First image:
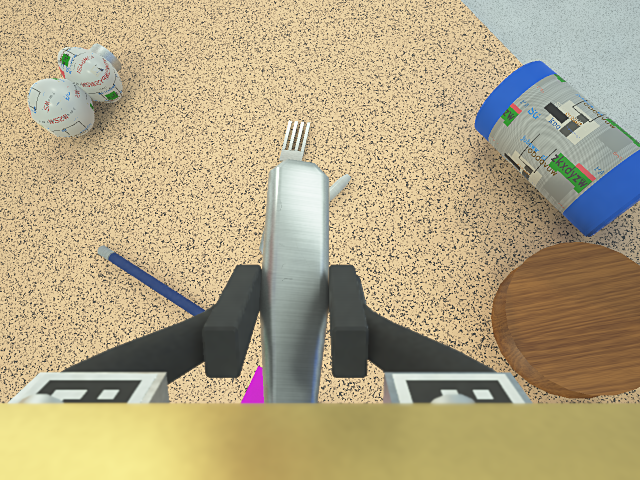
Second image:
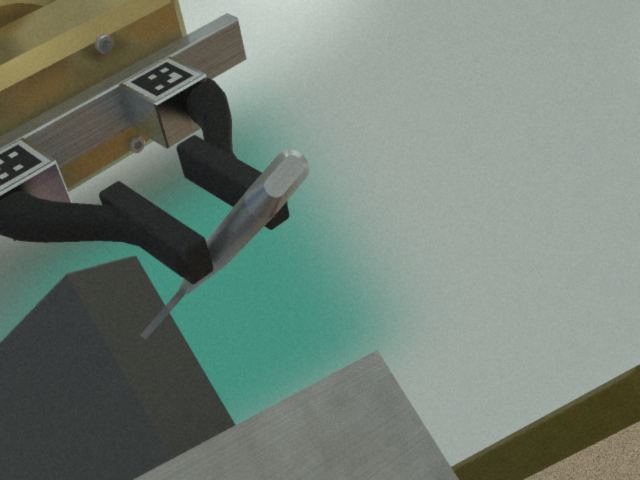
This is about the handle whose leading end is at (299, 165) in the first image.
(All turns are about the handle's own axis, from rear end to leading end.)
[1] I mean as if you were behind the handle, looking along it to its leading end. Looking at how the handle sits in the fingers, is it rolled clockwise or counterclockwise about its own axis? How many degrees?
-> 14° clockwise
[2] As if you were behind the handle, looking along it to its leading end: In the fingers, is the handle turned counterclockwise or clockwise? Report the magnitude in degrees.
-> 14° clockwise
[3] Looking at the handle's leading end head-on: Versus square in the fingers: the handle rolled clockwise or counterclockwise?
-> Counterclockwise
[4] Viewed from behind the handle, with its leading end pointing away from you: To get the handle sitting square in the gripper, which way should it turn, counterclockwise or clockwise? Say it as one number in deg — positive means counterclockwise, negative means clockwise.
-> +14
